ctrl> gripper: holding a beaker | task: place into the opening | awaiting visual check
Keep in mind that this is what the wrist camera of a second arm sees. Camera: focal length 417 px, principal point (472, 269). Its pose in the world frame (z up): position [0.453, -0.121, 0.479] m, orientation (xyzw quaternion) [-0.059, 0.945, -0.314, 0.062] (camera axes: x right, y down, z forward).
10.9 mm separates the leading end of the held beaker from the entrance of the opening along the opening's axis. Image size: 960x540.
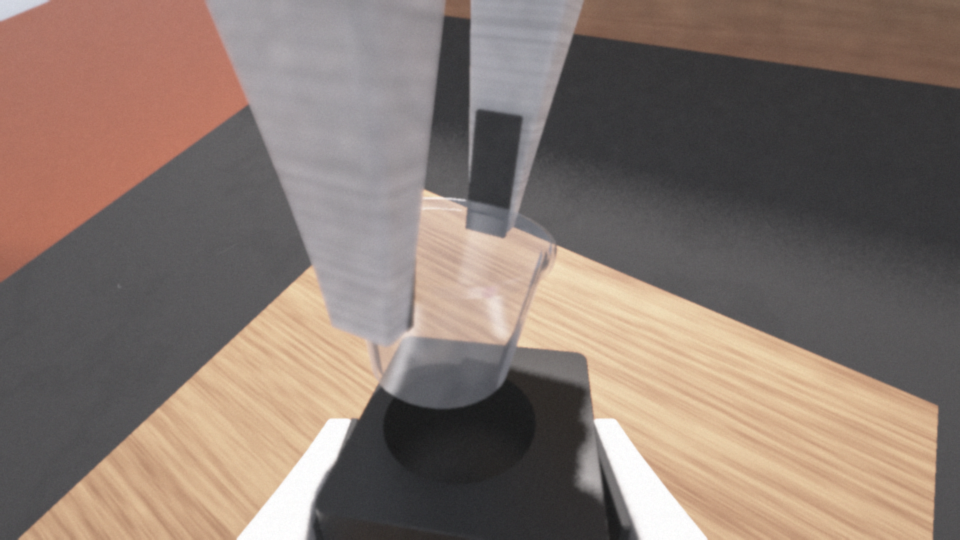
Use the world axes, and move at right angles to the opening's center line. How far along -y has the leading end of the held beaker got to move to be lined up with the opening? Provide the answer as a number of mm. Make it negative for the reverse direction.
-5.9
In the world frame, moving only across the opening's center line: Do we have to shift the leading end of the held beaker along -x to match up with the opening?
yes
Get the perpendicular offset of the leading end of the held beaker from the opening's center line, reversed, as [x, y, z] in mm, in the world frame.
[-5.6, 5.9, 3.0]
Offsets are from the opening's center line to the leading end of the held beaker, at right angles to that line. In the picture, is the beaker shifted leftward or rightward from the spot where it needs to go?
It's shifted leftward.
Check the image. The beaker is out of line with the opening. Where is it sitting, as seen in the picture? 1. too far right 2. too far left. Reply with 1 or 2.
2
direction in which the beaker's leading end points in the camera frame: [-0.09, 0.88, 0.47]
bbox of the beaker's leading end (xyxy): [370, 317, 508, 407]
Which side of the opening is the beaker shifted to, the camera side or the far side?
The far side, 7.8 mm.
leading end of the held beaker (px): (440, 356)
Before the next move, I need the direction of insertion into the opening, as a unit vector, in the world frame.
[0.00, 0.46, -0.89]
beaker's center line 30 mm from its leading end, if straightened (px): (435, 233)
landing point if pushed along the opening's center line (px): (442, 392)
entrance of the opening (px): (459, 416)
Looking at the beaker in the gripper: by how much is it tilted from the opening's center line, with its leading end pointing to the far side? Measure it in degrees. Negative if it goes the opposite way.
+2
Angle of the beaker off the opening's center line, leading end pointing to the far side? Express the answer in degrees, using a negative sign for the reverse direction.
+2
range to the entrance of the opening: 9.9 cm
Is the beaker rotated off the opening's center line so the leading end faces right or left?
left
